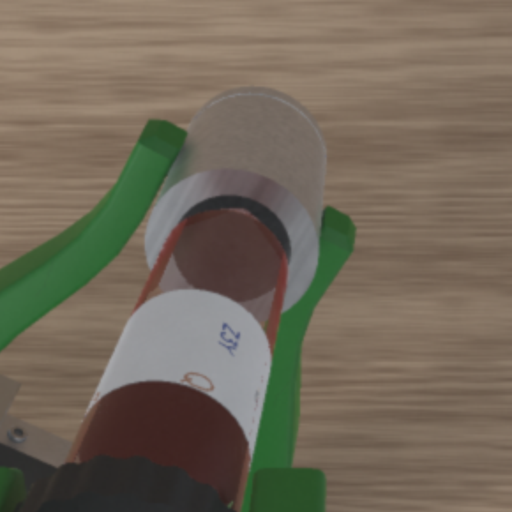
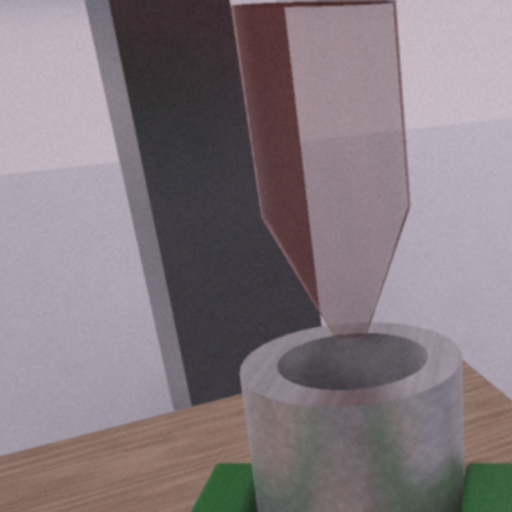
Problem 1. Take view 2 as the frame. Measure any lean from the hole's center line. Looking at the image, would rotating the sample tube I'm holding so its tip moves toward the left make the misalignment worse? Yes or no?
No
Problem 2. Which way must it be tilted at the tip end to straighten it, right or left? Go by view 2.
left
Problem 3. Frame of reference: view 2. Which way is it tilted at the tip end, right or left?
right
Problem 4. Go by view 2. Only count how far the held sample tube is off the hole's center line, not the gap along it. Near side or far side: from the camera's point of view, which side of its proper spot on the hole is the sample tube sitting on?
Far side
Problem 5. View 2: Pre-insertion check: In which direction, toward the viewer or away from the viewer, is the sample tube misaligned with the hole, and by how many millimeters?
Away from the viewer, 6.5 mm
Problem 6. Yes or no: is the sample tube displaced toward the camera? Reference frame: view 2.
No
